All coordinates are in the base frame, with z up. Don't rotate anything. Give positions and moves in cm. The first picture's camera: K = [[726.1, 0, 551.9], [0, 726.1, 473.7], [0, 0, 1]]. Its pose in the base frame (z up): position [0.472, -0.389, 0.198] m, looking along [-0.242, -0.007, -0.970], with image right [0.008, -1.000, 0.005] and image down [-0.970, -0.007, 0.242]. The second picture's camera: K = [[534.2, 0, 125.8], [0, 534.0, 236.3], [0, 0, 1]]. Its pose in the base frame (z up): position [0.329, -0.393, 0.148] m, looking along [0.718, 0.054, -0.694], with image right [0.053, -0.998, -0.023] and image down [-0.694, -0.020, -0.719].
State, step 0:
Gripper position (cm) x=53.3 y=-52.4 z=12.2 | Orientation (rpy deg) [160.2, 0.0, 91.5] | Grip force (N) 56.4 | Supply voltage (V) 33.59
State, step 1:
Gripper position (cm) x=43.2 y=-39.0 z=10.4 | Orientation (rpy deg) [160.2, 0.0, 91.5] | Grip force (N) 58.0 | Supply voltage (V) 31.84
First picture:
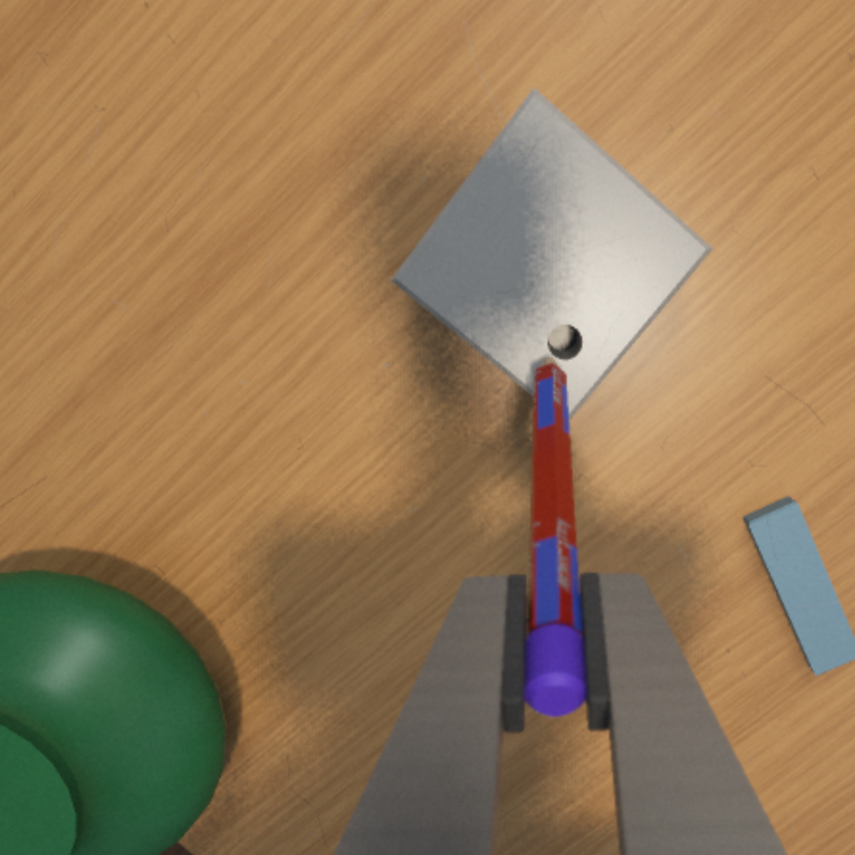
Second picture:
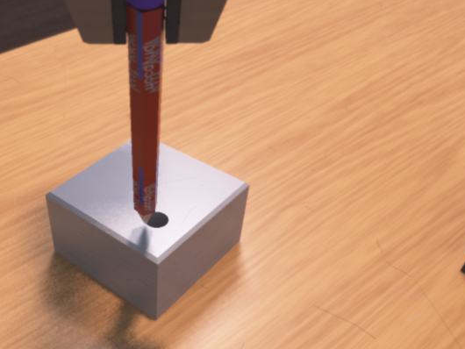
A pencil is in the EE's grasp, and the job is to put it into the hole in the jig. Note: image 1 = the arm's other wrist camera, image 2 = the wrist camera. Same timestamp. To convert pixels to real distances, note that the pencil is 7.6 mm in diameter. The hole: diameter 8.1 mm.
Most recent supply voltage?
31.84 V

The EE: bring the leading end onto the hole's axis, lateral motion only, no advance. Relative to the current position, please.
x=0.3 y=-0.4 z=0.0

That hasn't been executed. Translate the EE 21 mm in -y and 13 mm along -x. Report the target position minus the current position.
x=-1.3 y=-2.1 z=0.0

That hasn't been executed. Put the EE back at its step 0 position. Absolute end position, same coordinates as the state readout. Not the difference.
x=53.3 y=-52.4 z=12.2
